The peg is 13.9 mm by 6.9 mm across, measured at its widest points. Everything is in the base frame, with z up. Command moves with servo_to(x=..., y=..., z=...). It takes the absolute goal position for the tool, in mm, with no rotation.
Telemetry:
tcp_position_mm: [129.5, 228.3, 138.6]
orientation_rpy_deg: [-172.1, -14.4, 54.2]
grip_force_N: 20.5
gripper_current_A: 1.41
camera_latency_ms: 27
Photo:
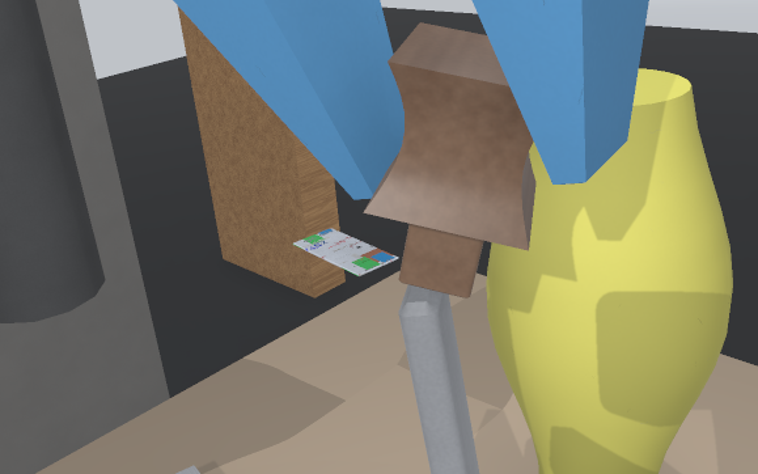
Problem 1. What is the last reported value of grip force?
20.5 N
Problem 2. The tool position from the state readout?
[129.5, 228.3, 138.6]
